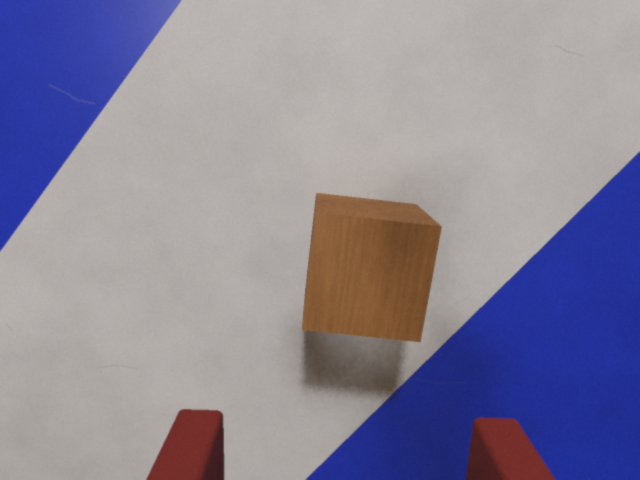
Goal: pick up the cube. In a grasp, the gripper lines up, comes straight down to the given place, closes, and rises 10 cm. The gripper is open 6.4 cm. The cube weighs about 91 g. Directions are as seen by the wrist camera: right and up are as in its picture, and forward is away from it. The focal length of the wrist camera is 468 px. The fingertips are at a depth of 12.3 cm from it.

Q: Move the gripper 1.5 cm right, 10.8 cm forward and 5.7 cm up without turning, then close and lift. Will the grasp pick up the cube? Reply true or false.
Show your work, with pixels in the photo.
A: Open fingertips: (300, 234) and (429, 238)
Their height above the table: 2.0 cm
Way in: clear.
The fingers overlap it by 3.4 cm from their tips.
Width at the pads: 5.4 cm
Once gripped, the pads press on it about 5° from head-on.
Weight: about 91 g
Center of mass: (364, 261), 1.1 cm horizontally from the middle of where it's gripped
The pads can hold that.
Answer: true

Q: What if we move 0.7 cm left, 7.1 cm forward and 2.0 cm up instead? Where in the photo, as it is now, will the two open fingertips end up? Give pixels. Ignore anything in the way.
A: (243, 322) and (397, 327)

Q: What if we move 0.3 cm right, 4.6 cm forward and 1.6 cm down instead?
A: (259, 433) and (436, 438)

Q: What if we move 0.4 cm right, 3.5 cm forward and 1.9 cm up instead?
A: (257, 342) and (445, 348)

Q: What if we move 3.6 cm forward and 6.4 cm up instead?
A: (246, 209) and (434, 215)
